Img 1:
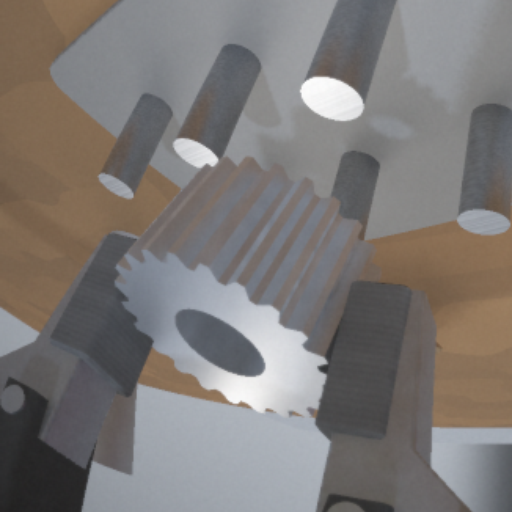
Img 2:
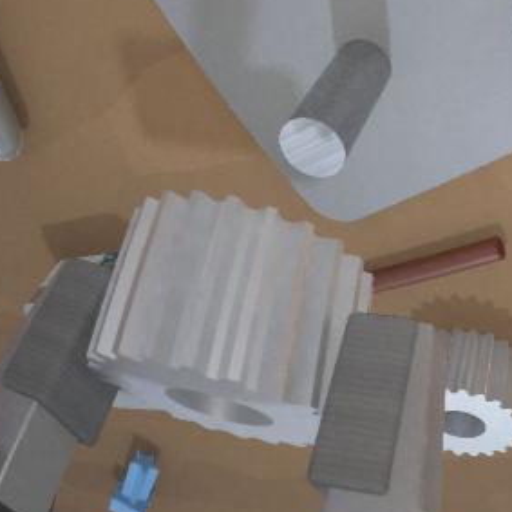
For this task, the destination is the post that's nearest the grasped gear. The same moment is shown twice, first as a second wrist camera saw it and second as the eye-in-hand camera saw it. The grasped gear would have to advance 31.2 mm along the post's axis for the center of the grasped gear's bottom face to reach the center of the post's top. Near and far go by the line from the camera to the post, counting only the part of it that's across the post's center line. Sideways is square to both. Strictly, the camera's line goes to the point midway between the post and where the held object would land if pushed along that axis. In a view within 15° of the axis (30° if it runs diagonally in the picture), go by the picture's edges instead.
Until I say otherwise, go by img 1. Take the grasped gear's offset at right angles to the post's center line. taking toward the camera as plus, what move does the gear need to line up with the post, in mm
+2 mm

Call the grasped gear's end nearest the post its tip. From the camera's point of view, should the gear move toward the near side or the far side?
Toward the near side.

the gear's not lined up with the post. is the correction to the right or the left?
to the right

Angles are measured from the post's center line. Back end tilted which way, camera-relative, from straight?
Toward the camera.

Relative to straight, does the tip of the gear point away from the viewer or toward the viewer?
away

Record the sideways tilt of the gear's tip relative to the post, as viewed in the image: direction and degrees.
Right, 12°

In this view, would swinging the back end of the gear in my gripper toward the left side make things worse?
Yes
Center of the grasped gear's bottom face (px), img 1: [279, 245]
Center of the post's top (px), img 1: [332, 99]
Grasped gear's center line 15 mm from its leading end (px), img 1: [240, 308]
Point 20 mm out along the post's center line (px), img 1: [303, 186]
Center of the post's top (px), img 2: [311, 148]
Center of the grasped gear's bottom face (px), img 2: [251, 260]
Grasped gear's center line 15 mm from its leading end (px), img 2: [229, 356]
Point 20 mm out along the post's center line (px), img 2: [269, 218]
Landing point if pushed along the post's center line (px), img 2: [320, 143]
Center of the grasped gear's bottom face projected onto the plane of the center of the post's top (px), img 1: [324, 103]

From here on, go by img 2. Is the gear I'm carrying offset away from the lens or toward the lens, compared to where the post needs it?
It's offset toward the lens.

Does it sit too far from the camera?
No.
